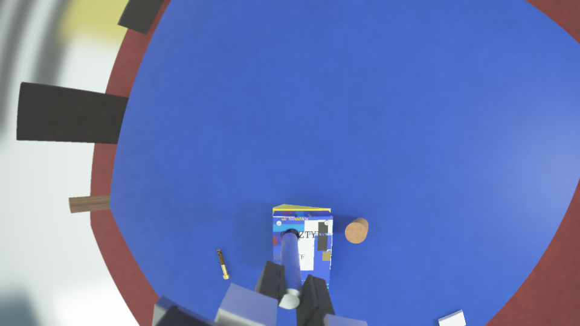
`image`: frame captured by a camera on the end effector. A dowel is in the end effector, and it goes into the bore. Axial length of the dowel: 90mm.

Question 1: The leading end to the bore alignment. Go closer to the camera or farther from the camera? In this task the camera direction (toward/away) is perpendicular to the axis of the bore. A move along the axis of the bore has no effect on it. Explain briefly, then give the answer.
Leading end at (289, 239), bore at (291, 236)
Gap along the axis ≈ 2.6 mm
Pushed straight in, it lands at (289, 238)
Its miss has a component of 1.6 px farther from the camera
Scale that way ≈ 1.08 px/mm
Offset = 1.6 / 1.08 = 1.5 mm
=> closer

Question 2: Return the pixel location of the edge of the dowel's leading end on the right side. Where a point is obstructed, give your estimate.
(295, 239)

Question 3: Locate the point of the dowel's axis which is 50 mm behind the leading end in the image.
(289, 265)

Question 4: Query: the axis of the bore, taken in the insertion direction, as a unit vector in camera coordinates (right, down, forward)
[0.00, -0.01, 1.00]

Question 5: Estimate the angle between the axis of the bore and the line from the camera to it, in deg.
19°

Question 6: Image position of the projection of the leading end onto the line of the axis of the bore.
(291, 237)

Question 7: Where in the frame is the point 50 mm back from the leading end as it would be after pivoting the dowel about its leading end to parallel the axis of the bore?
(289, 265)
